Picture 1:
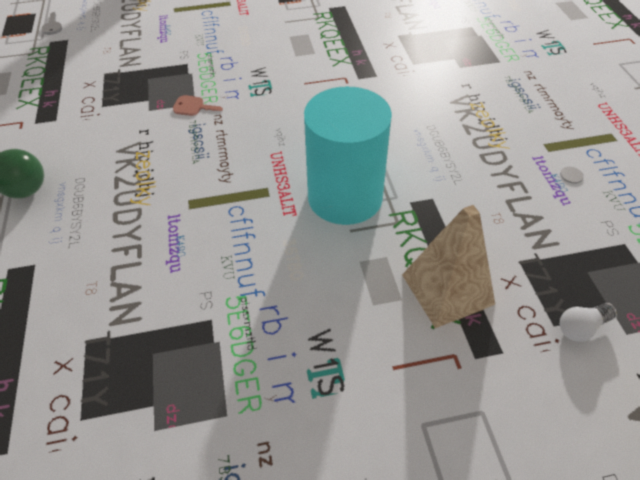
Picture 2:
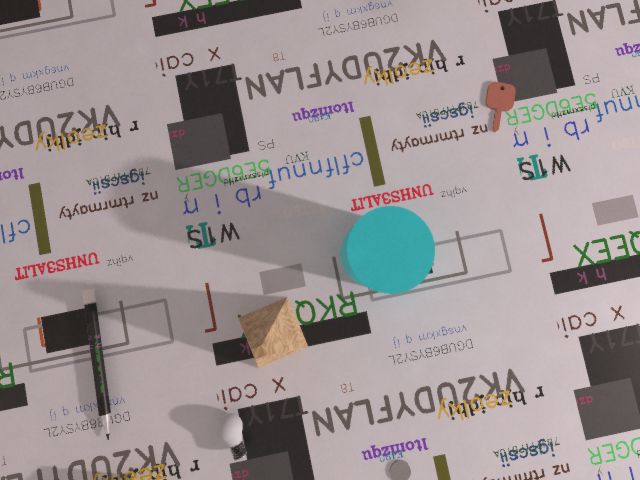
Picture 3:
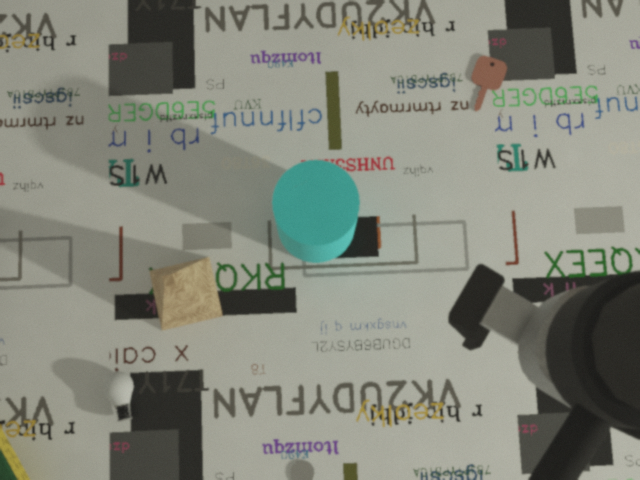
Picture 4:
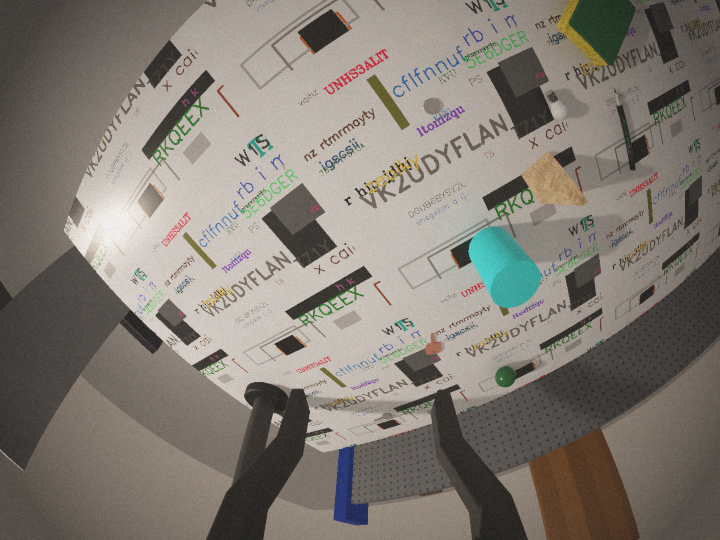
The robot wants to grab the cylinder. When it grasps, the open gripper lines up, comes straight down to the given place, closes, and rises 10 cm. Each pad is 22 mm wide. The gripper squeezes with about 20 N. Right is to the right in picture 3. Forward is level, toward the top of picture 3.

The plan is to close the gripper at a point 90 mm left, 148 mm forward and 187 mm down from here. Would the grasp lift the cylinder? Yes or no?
No
